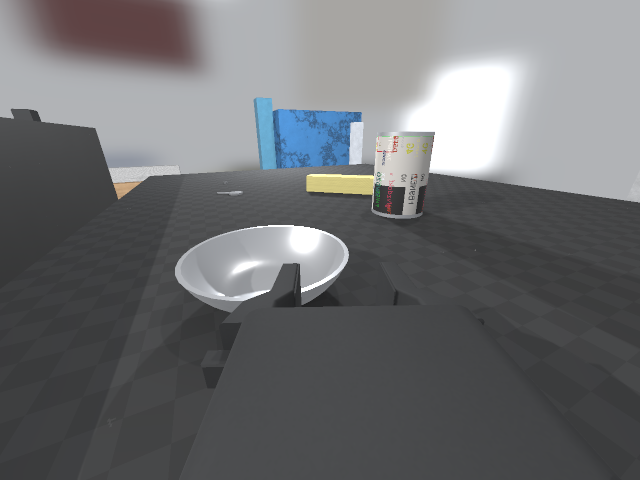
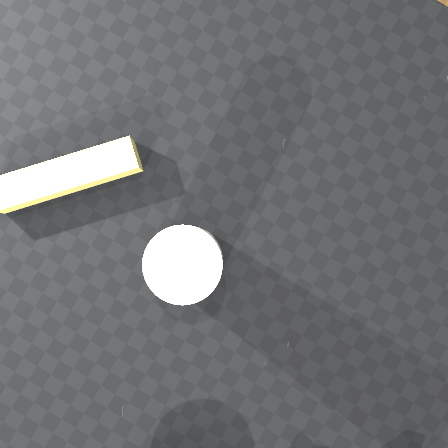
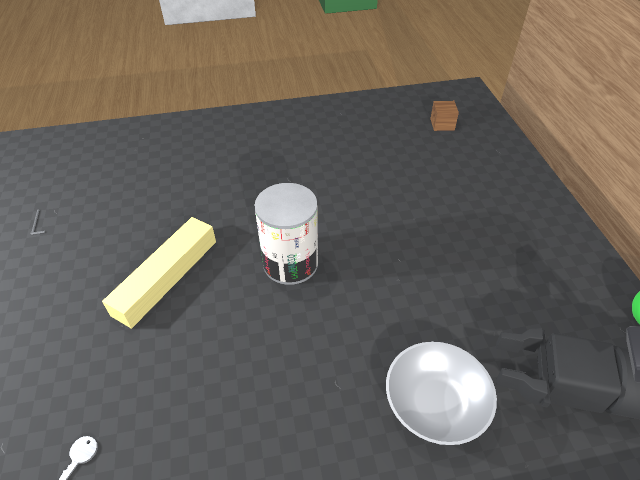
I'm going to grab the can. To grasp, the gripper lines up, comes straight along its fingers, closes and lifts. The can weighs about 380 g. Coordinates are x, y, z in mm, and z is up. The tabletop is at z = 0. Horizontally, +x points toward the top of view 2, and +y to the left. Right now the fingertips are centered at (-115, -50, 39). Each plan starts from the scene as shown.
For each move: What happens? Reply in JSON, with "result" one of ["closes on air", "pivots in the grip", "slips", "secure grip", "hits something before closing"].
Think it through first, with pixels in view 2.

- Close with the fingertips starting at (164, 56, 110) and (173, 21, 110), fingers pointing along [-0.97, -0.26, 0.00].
Open fingertips: (132, 263) and (170, 253)
Their height above the table: 110 mm
Way in: a finger hits the can at (169, 227).
Answer: {"result": "hits something before closing"}

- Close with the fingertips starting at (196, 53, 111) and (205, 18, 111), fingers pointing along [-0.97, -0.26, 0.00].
Open fingertips: (135, 229) and (173, 219)
Their height above the table: 111 mm
Way in: clear.
Between the pads: nothing. They close 6 mm short of it.
Answer: {"result": "closes on air"}
